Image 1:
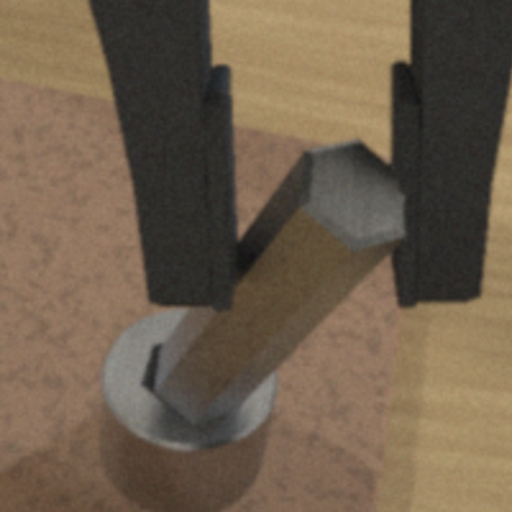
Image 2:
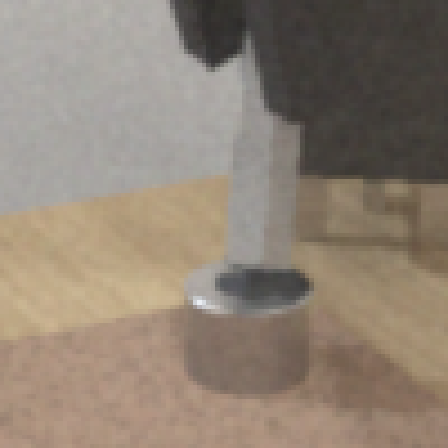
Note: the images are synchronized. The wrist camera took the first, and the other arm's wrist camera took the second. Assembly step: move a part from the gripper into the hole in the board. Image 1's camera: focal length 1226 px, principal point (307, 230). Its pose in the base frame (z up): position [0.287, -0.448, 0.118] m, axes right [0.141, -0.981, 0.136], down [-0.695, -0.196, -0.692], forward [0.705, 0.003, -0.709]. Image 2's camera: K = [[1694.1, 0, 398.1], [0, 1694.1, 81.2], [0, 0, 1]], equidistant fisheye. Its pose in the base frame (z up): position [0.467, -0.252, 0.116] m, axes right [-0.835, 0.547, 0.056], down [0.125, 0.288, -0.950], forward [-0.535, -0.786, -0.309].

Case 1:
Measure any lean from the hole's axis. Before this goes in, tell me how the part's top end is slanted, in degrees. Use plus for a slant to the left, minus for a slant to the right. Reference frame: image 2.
-2.8°
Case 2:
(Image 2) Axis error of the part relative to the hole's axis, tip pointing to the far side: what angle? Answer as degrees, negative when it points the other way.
-20.1
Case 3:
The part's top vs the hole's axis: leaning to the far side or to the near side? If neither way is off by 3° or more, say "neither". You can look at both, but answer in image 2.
Far side
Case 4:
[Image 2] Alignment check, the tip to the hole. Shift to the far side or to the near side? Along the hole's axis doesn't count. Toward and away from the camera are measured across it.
Near side
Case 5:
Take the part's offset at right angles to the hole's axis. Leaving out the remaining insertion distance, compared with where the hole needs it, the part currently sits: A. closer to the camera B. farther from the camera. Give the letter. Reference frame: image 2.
B
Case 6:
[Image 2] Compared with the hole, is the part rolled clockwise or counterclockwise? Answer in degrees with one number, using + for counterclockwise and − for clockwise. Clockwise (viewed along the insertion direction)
8.0
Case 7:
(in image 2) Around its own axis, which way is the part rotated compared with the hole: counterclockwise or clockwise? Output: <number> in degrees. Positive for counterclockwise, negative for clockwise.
8.0
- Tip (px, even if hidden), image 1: (197, 379)
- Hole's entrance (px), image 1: (190, 373)
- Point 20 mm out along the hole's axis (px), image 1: (205, 239)
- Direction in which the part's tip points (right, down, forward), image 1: [-0.37, 0.45, 0.81]
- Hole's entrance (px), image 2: (248, 284)
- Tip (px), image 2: (257, 268)
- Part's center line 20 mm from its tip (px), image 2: (268, 125)
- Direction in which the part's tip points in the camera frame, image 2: [-0.08, 1.00, -0.04]
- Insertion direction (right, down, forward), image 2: [-0.06, 0.95, 0.31]
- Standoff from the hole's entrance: 1.6 mm
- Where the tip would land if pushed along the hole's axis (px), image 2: (256, 279)
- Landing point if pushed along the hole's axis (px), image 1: (196, 389)
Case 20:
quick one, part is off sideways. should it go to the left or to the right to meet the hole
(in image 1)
to the left
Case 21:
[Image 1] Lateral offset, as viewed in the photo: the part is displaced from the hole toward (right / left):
Right
